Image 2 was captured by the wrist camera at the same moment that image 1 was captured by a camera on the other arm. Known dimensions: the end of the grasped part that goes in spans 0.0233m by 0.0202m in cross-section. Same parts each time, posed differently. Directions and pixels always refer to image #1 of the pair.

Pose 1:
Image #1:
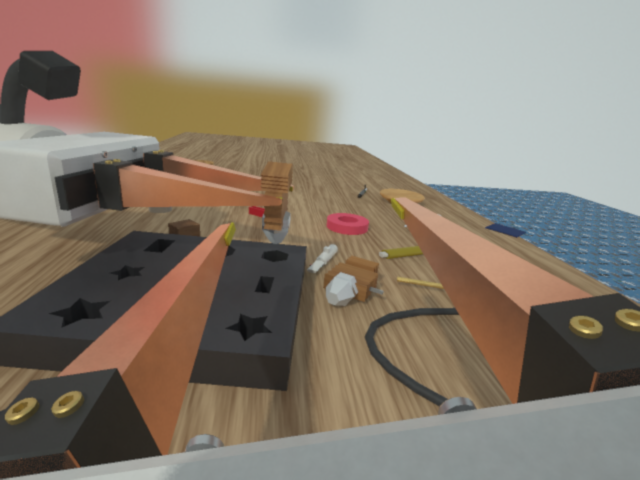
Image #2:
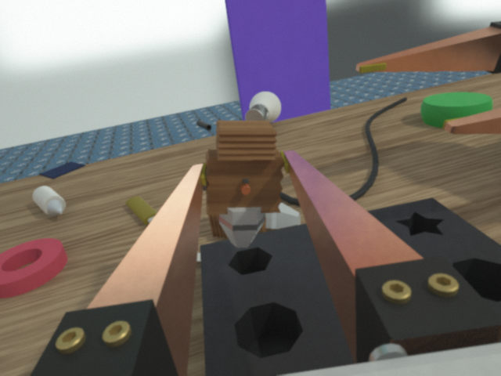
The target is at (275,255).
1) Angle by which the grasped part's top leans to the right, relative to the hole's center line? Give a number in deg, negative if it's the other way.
-1
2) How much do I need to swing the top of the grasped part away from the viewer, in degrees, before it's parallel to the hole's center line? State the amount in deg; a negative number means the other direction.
10
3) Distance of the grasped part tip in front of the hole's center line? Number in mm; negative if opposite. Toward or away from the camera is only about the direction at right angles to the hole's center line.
-3.0
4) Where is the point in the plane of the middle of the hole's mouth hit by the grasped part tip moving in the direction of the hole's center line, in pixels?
(275,254)

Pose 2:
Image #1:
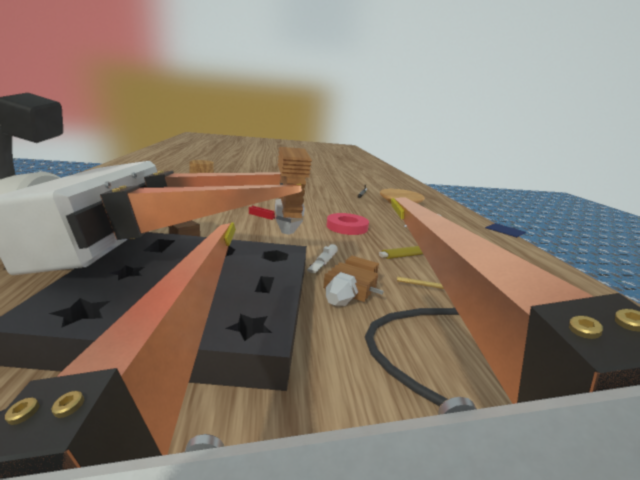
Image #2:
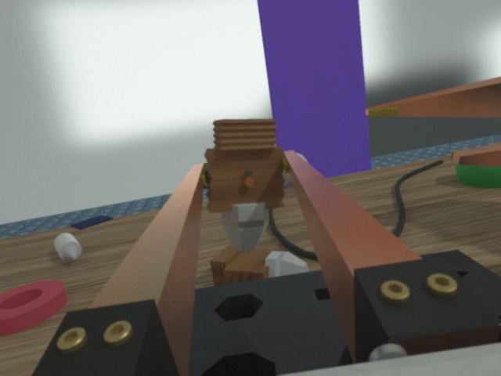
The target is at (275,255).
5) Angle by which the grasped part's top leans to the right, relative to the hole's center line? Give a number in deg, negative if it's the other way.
2
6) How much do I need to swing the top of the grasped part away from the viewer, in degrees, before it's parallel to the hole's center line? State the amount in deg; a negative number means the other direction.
8
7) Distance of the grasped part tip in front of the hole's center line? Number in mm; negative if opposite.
8.4
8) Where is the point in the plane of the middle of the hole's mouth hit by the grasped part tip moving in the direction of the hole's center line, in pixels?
(285,260)

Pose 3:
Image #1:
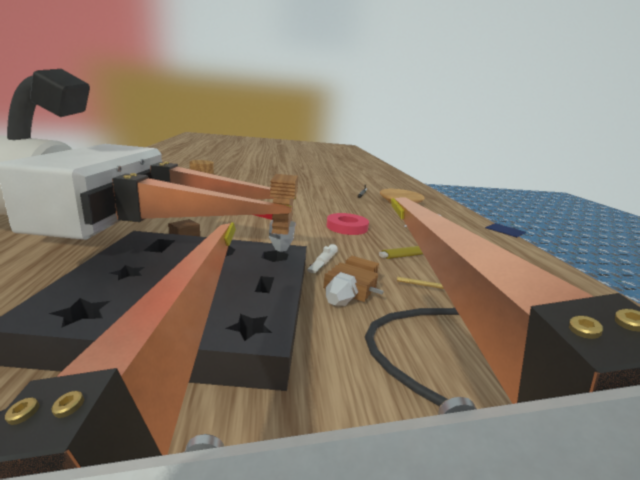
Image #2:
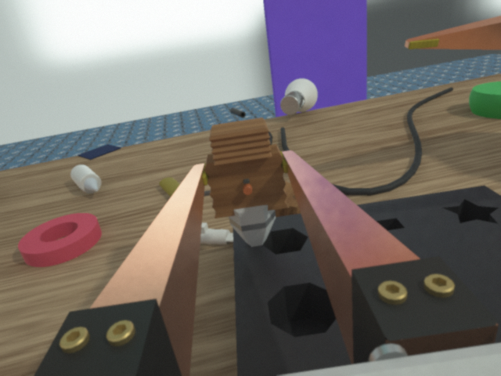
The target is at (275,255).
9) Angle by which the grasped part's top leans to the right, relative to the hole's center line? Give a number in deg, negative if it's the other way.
0
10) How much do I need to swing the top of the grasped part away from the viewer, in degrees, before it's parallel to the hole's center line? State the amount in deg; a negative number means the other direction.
0
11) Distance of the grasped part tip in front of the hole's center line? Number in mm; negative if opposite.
-14.1
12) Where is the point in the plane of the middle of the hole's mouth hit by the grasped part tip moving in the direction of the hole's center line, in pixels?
(281,249)

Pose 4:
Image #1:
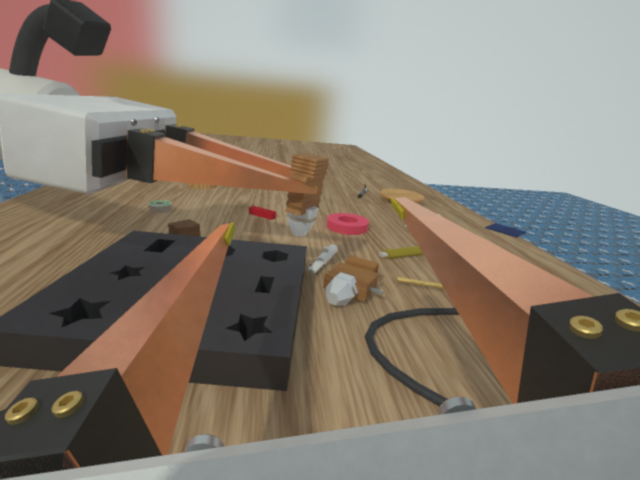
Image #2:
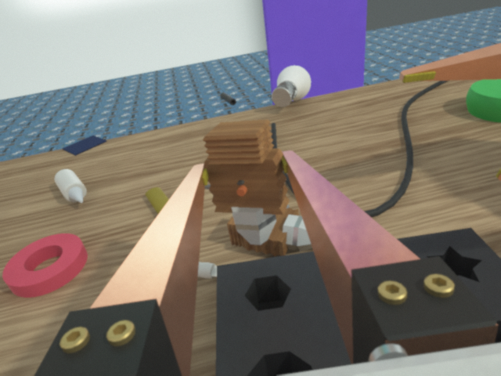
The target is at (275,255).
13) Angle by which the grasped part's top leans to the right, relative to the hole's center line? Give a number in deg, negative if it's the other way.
5
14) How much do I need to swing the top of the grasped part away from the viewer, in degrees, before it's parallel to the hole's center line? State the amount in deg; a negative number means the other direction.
-1
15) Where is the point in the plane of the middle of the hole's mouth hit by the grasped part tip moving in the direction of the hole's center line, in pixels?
(297,257)

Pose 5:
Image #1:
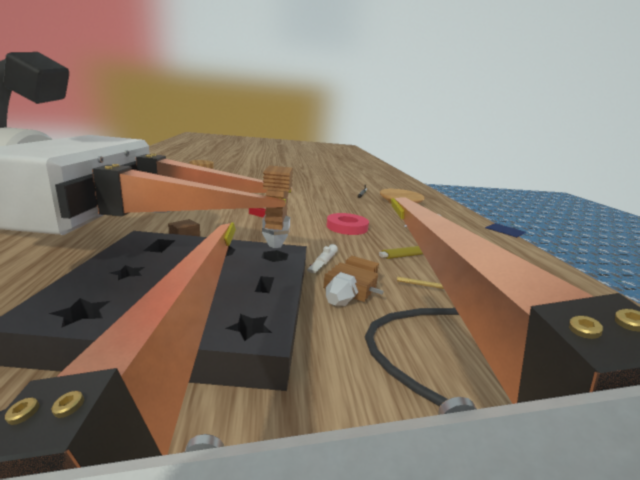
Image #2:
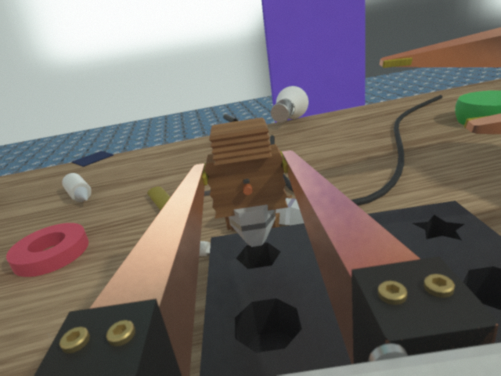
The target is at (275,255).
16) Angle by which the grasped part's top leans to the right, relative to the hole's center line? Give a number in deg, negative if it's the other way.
0
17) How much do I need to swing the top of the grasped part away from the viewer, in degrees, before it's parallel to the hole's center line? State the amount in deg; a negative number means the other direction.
0
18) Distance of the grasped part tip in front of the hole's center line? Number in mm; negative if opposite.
0.0
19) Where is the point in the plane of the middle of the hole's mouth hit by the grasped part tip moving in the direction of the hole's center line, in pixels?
(275,255)

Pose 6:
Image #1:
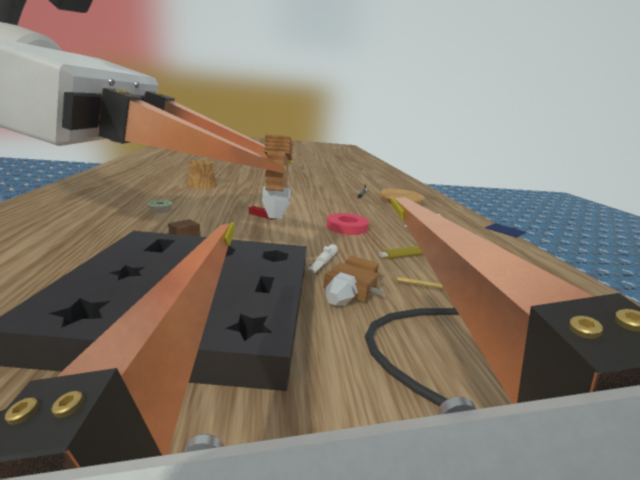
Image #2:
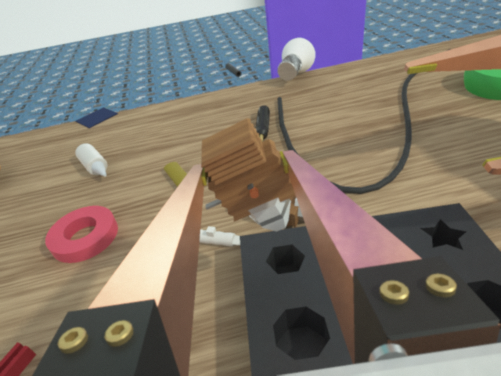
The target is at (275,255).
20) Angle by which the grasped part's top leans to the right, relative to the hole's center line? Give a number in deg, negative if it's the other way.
1
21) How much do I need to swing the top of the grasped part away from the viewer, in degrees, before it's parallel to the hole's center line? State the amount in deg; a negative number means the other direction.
-19
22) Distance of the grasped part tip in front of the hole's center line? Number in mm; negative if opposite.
-1.7
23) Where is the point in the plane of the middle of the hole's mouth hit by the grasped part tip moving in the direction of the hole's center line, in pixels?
(273,254)
